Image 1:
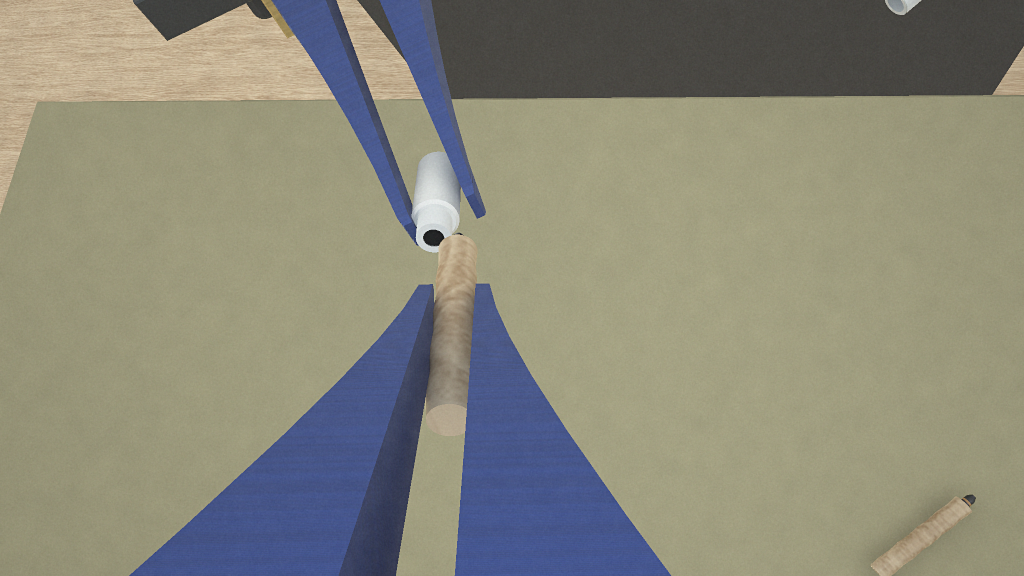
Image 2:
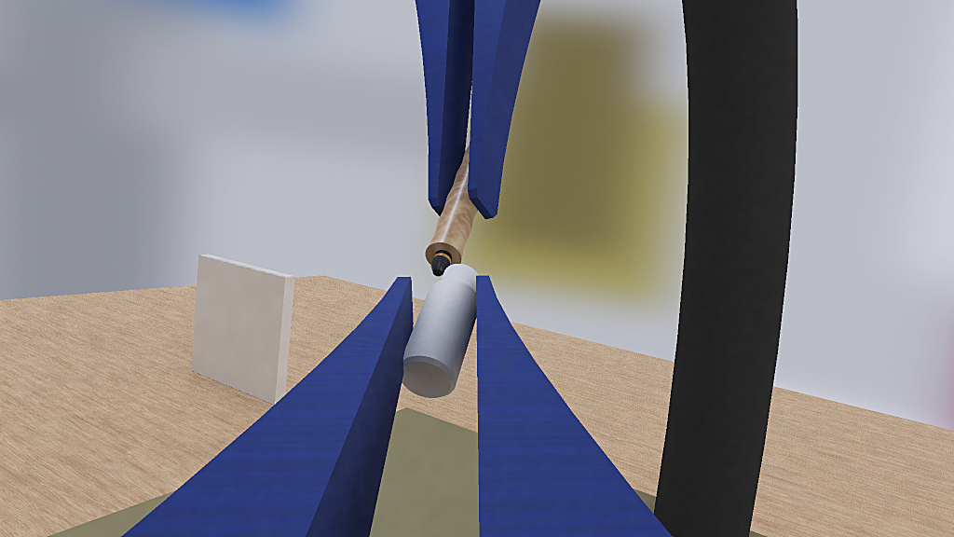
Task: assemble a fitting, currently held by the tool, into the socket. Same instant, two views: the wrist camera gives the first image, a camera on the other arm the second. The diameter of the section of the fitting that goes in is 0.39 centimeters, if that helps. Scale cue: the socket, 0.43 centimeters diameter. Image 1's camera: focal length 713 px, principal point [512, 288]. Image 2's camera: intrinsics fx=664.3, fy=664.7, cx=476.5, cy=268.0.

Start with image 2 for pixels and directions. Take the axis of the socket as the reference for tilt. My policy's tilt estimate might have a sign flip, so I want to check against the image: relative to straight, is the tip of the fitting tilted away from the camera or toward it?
The tip is tilted away from the camera.
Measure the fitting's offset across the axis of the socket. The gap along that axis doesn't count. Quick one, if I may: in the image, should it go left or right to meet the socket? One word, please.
right
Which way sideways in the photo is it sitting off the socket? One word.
left
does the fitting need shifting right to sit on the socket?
yes
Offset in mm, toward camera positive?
-2.3 mm
